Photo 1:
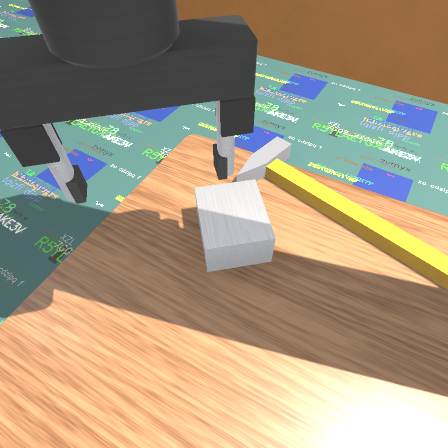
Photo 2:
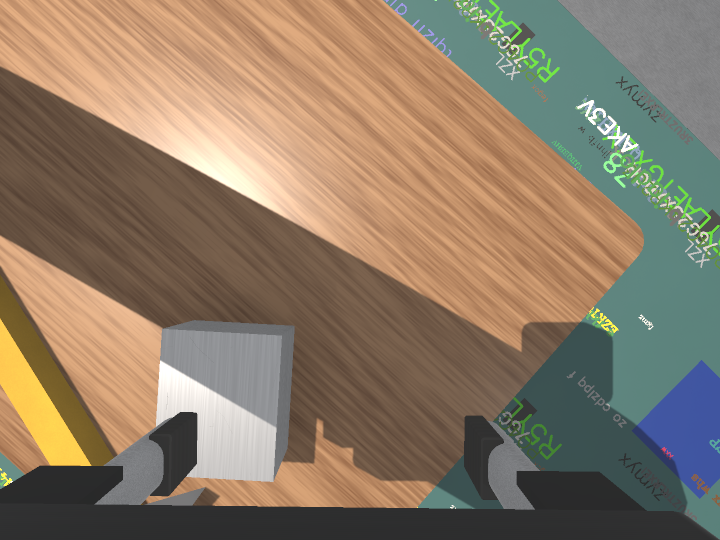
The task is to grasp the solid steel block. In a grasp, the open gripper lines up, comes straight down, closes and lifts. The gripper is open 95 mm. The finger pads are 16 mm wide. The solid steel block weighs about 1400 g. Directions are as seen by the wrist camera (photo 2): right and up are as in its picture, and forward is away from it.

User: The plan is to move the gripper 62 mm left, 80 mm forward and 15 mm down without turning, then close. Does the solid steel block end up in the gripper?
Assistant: Yes.
